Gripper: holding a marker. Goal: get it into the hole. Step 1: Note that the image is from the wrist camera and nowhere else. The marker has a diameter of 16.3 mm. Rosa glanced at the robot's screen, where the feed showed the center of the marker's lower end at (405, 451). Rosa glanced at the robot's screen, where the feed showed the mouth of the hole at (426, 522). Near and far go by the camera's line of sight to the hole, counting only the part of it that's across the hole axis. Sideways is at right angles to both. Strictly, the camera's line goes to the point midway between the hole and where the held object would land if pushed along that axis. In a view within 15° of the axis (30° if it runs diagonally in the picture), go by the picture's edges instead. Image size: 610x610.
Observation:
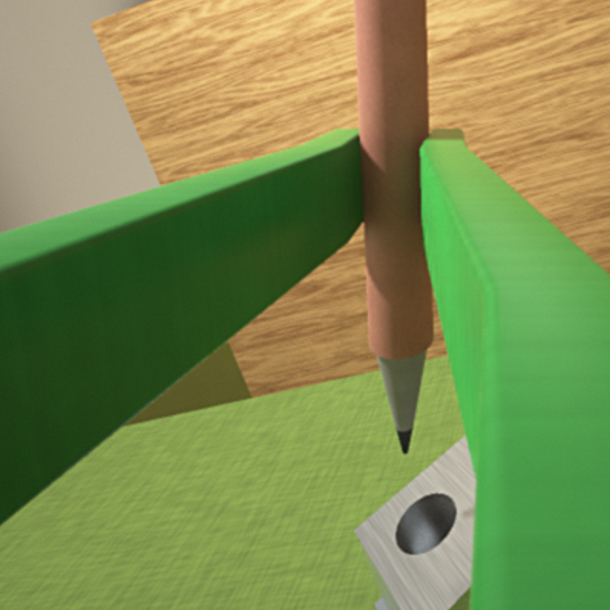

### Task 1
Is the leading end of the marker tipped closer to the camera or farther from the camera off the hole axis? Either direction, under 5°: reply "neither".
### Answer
Farther

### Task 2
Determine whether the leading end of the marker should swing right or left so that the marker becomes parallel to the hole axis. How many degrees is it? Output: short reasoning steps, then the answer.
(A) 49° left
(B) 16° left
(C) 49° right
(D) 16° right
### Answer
Leading end at (405, 451)
50 mm back along its center line: (399, 275)
If it were straight, that would be at (340, 284)
The difference has a component of 56.7 px right
At about 4.21 px/mm, that's 56.7 / 4.21 = 13.5 mm
Its rear end leans asin(13.5 / 50) = 16° that way, so its leading end points left
So: D

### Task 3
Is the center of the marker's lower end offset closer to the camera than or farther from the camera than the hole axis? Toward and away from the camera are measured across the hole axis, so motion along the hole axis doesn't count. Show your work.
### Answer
Leading end at (405, 451), hole at (426, 522)
Gap along the axis ≈ 22.9 mm
Pushed straight in, it lands at (432, 522)
Its miss has a component of 3.8 px closer to the camera
Scale that way ≈ 2.88 px/mm
Offset = 3.8 / 2.88 = 1.3 mm
So: Closer
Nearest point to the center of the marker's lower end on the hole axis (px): (398, 452)
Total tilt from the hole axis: 17°
